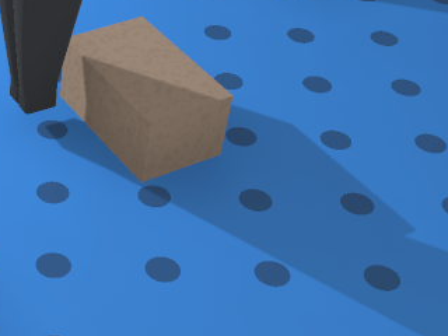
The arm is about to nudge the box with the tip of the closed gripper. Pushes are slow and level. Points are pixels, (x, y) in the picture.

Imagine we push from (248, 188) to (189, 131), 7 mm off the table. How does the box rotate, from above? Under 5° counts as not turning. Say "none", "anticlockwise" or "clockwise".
anticlockwise
